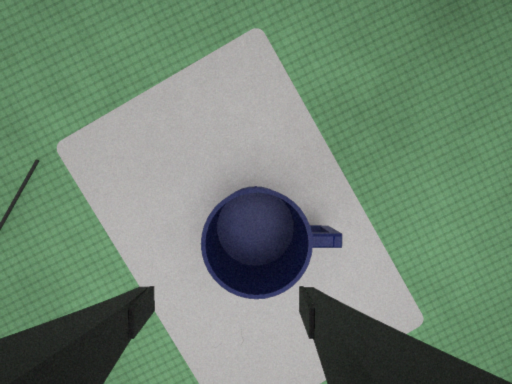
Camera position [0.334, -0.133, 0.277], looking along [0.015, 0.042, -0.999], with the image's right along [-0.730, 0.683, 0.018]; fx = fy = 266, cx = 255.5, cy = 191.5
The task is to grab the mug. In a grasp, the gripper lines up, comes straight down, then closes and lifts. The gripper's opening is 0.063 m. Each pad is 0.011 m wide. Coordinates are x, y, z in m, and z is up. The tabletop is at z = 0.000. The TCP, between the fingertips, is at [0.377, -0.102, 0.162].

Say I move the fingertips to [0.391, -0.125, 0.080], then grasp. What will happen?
The fingers miss it, and close on air.

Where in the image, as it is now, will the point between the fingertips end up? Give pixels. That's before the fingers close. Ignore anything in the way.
[202, 241]

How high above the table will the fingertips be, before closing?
0.080 m

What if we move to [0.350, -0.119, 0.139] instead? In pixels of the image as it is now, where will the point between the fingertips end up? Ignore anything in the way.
[246, 220]

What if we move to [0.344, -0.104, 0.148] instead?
[276, 237]

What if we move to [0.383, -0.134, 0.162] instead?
[168, 255]

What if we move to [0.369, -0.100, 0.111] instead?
[247, 257]
